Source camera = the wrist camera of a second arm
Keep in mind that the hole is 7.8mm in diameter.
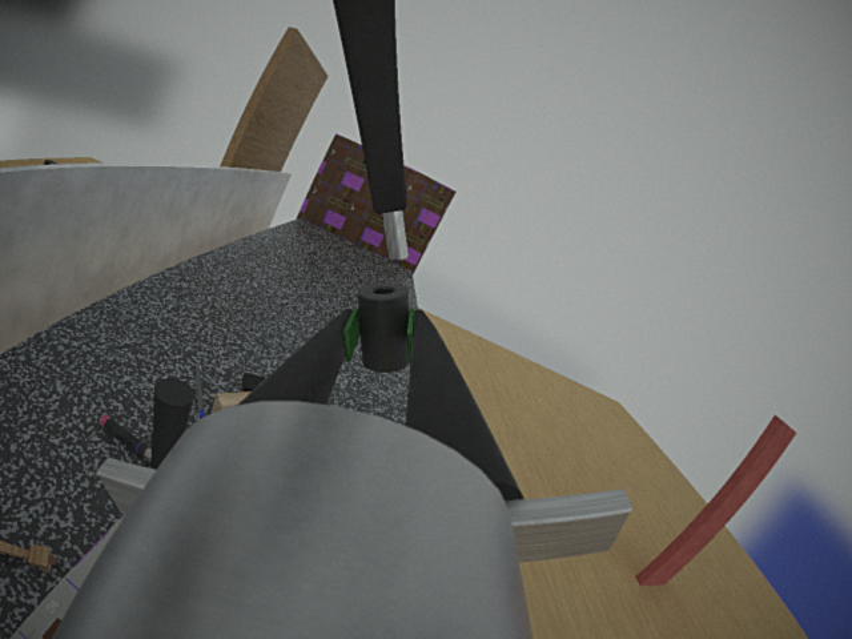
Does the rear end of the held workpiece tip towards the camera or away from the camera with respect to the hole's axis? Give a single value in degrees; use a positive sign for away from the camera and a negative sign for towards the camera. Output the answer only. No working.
0
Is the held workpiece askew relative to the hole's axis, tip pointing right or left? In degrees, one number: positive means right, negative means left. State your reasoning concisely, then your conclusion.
Tip at [398, 259]
10 mm back along its center line: [395, 233]
If it were straight, that would be at [398, 233]
The difference has a component of 3.3 px left
At about 2.68 px/mm, that's 3.3 / 2.68 = 1.2 mm
Its rear end leans asin(1.2 / 10) = 7° that way, so its tip points right
Final answer: 7
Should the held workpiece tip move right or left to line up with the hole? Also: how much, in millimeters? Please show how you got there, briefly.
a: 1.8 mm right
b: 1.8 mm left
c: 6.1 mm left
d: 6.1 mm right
Tip at [398, 259], hole at [383, 290]
Gap along the axis ≈ 12.1 mm
Pushed straight in, it lands at [399, 289]
Its miss has a component of 15.8 px right
Scale that way ≈ 2.57 px/mm
Offset = 15.8 / 2.57 = 6.1 mm
Final answer: c
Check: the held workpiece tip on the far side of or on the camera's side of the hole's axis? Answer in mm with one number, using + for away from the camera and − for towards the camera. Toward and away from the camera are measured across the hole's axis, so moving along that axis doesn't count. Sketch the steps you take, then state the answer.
Tip at [398, 259], hole at [383, 290]
Gap along the axis ≈ 12.1 mm
Pushed straight in, it lands at [399, 289]
Its miss has a component of 0.7 px away from the camera
Scale that way ≈ 0.85 px/mm
Offset = 0.7 / 0.85 = 0.8 mm
Final answer: 0.8
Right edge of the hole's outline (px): [393, 289]
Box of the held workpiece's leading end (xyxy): [391, 256, 406, 261]
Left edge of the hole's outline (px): [373, 290]
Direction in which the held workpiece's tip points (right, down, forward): [0.11, 0.90, 0.41]
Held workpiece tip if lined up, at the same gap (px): [382, 259]
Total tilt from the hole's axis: 7 degrees
